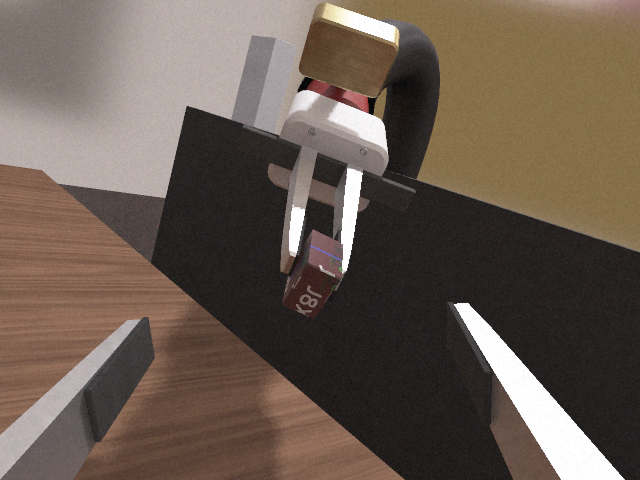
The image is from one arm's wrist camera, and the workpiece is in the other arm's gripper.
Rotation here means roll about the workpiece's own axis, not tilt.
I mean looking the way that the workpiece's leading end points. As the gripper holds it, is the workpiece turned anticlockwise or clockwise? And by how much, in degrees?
7° anticlockwise
